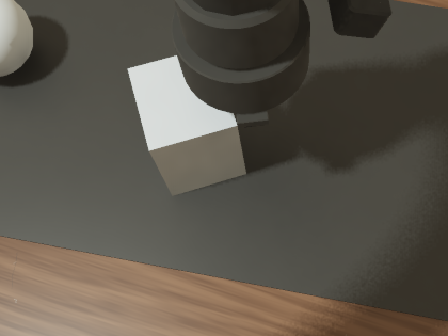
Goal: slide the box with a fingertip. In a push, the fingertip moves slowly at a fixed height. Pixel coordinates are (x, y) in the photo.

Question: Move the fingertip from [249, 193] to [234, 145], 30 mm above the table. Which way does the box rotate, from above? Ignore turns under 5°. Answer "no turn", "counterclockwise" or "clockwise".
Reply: counterclockwise
